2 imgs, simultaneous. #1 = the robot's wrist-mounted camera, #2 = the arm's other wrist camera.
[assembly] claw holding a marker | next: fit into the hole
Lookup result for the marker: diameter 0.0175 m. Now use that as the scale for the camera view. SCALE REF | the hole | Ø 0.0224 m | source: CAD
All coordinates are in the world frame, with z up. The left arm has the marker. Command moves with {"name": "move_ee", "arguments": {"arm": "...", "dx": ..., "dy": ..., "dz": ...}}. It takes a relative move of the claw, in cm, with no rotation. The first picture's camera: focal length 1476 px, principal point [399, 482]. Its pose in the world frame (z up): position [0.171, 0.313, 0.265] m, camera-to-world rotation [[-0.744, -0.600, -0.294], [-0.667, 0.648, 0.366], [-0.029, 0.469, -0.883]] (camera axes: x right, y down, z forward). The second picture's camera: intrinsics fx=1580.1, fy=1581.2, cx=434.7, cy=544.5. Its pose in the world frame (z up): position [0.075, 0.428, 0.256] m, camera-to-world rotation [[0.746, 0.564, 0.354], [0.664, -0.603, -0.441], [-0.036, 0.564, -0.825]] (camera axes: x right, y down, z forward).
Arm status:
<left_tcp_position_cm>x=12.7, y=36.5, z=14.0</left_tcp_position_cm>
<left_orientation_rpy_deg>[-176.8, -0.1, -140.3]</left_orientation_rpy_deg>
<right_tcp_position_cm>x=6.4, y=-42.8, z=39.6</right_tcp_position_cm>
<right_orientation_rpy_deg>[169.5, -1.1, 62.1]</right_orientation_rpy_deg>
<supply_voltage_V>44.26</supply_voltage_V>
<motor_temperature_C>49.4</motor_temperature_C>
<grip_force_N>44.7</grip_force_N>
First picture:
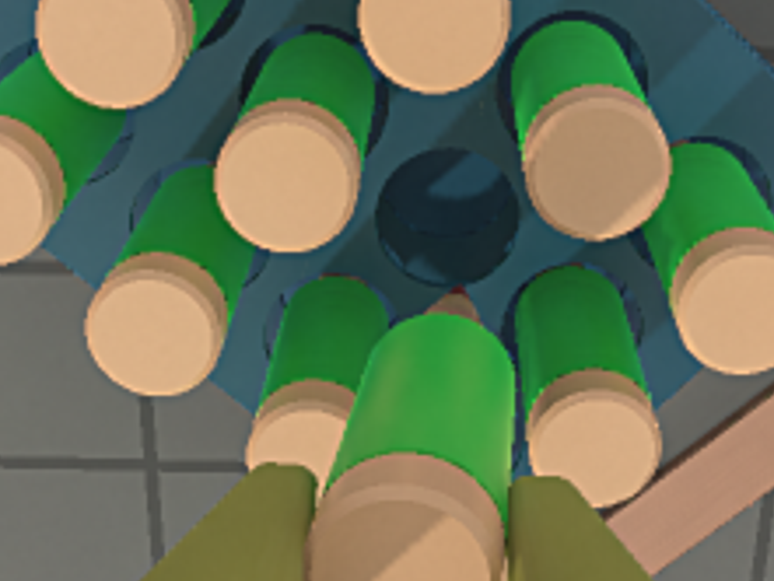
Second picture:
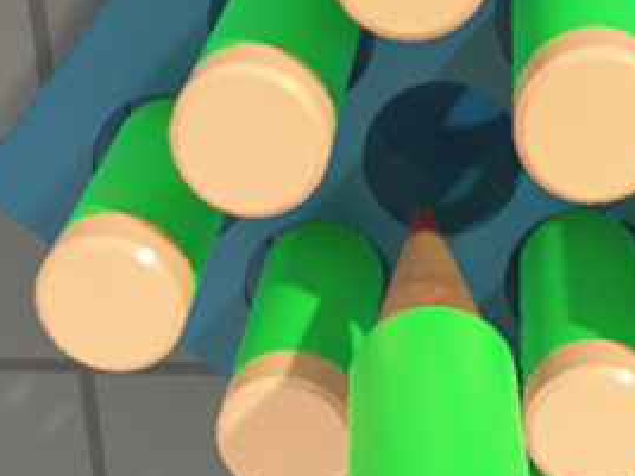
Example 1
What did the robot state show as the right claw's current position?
x=6.4, y=-42.8, z=39.6
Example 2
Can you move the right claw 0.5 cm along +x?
{"name": "move_ee", "arguments": {"arm": "right", "dx": 0.5, "dy": 0.0, "dz": 0.0}}
